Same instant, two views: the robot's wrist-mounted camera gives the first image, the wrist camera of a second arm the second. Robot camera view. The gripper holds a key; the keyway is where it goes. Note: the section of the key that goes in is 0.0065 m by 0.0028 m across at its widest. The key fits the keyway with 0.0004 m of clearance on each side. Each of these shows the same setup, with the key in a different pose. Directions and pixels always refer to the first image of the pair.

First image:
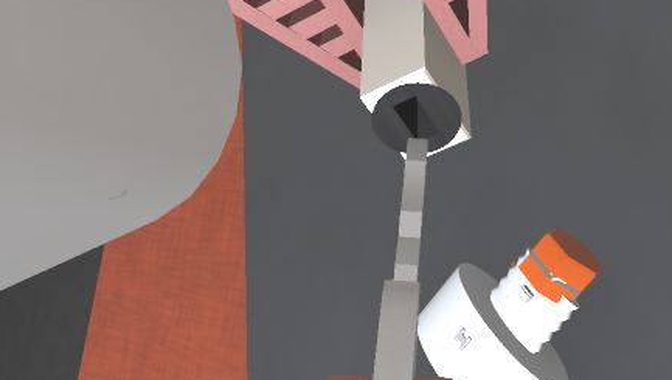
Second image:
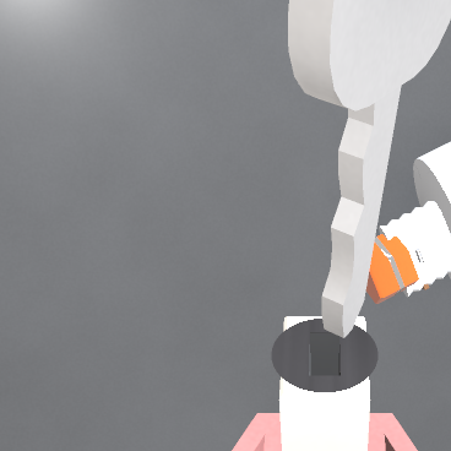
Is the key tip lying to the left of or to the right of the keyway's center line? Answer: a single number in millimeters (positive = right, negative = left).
0

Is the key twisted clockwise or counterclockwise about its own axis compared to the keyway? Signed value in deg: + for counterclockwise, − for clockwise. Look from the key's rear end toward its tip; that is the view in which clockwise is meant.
-30

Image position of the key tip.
(417, 143)

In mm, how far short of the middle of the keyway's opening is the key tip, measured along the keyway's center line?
1 mm

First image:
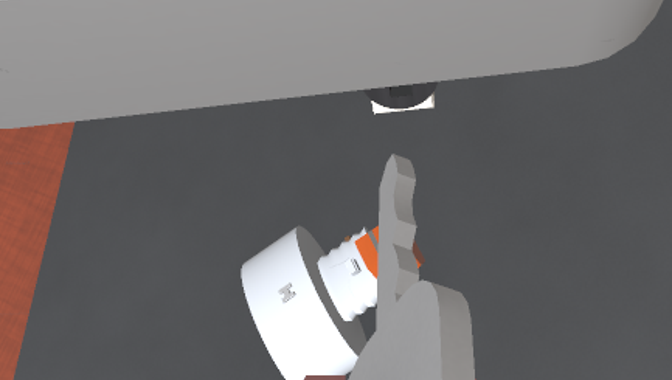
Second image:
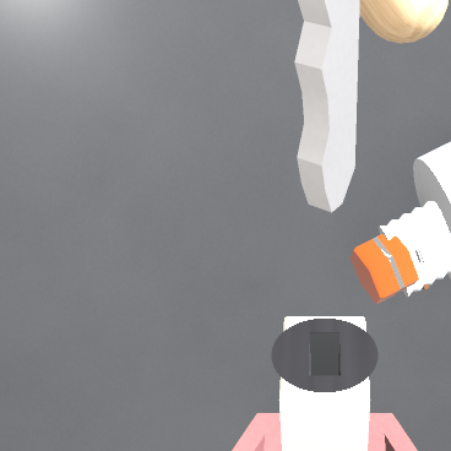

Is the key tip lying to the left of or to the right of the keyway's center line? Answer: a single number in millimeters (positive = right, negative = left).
0

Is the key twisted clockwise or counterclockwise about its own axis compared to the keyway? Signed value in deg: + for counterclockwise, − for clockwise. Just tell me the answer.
-33

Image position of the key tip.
(398, 161)

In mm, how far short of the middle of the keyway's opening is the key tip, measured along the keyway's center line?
21 mm

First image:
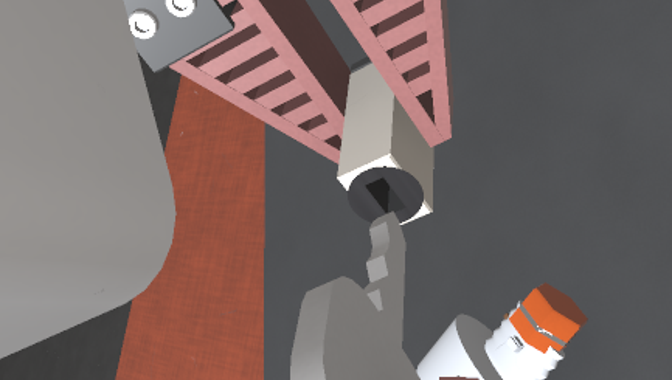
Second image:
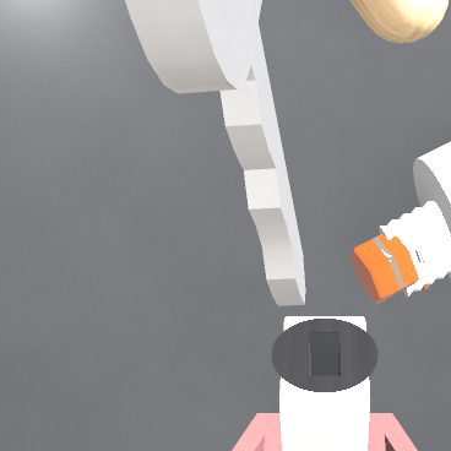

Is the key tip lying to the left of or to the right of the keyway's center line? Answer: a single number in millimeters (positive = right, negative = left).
1

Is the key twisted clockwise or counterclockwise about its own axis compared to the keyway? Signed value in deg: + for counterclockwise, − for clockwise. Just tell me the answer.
-3

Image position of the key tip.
(388, 219)

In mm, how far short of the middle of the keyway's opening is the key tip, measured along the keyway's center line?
12 mm
